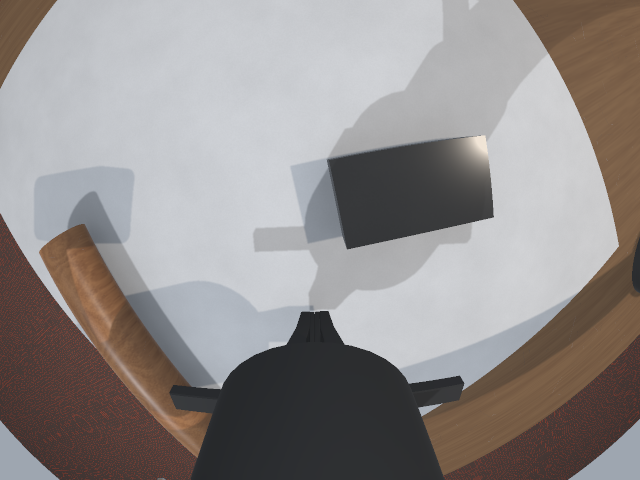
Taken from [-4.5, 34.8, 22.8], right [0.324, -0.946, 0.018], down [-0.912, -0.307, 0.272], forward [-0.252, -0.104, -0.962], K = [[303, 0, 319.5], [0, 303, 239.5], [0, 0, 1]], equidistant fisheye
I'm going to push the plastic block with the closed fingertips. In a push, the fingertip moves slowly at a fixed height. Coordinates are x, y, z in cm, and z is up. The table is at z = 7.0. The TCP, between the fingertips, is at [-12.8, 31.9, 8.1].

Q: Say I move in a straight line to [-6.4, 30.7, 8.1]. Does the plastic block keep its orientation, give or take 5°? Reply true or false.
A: false

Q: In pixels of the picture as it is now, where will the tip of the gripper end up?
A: [378, 219]

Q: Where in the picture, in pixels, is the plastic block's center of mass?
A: [412, 186]

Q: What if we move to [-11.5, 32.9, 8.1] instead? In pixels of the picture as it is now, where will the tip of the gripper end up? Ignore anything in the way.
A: [305, 294]

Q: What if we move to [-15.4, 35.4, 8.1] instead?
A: [245, 338]
